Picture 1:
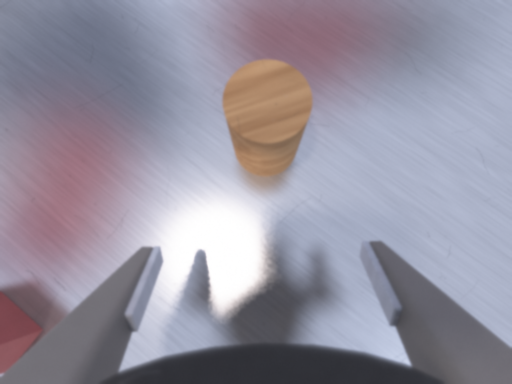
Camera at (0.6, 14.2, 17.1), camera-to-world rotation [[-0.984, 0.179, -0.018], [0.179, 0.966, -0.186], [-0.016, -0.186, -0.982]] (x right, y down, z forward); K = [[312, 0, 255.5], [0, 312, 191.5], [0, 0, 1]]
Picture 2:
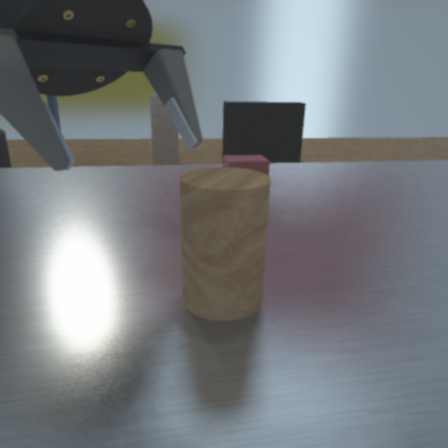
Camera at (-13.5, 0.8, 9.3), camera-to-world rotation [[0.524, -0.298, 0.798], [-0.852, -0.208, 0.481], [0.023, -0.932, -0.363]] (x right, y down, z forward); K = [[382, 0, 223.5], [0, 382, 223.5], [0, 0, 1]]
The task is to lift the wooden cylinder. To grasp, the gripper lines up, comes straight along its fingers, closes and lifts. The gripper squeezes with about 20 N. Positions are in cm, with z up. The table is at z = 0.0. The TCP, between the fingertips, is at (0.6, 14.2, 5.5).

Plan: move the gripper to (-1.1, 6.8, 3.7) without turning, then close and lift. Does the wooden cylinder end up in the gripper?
Yes.

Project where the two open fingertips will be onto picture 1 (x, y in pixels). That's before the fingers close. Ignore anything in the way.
(190, 87) and (344, 82)

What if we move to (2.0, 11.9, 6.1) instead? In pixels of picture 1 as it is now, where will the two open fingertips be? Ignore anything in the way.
(110, 195) and (310, 190)

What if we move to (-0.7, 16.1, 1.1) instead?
(221, 285) and (367, 281)

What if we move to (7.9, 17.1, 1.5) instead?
(43, 341) and (196, 338)
